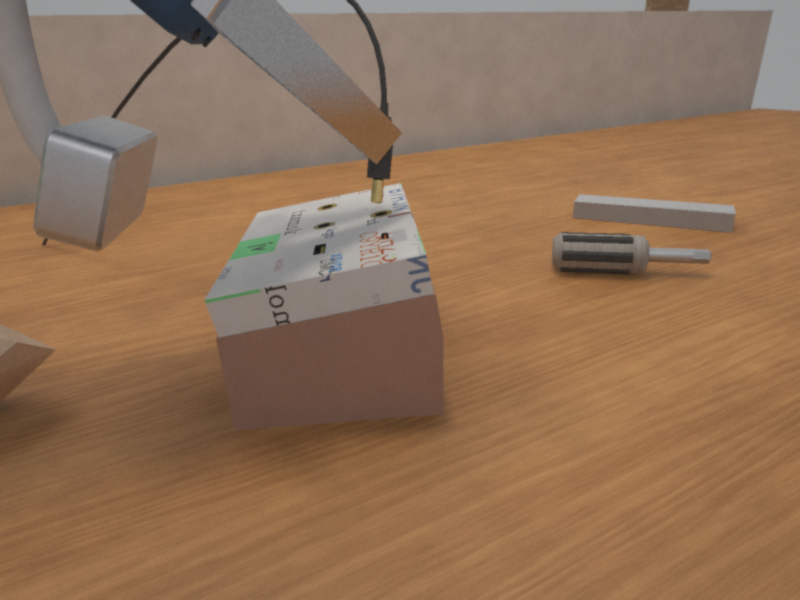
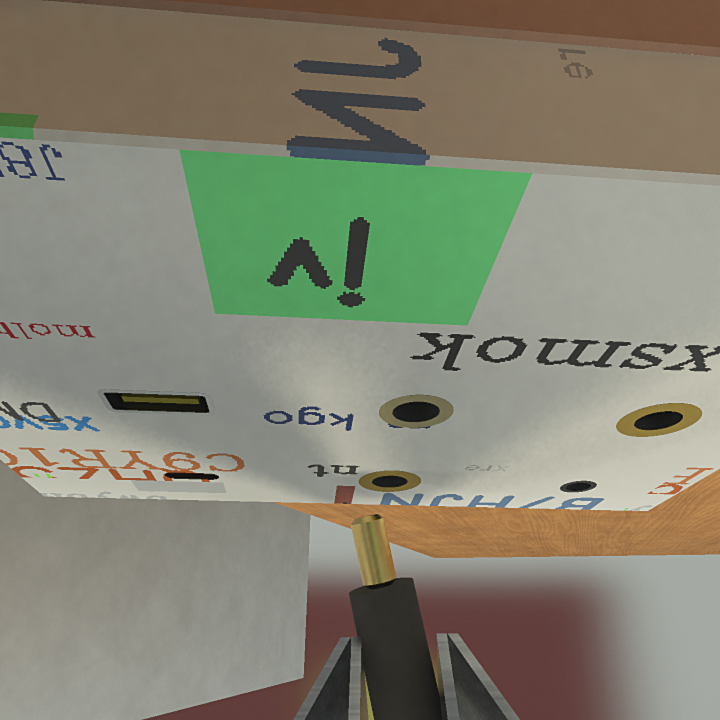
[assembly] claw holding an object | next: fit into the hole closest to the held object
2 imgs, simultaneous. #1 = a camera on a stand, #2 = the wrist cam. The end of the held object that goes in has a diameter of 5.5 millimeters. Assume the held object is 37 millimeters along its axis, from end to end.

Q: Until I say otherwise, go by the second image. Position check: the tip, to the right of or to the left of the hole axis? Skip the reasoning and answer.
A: Left
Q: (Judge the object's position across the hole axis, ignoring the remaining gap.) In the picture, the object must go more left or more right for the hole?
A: More right
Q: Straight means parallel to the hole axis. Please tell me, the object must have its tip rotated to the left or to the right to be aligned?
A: To the right.
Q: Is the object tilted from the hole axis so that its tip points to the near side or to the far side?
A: Near side
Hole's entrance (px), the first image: (381, 213)
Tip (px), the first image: (376, 203)
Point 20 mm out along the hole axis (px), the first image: (372, 171)
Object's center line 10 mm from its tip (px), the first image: (378, 180)
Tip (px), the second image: (366, 516)
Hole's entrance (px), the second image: (389, 481)
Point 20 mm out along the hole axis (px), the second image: (393, 607)
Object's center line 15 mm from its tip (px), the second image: (386, 612)
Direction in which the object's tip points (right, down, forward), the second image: [-0.21, -0.95, 0.22]
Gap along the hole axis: 6.4 mm
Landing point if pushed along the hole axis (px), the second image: (365, 478)
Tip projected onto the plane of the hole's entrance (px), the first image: (379, 216)
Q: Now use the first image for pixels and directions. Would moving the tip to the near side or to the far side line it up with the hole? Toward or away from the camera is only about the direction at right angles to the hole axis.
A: Far side
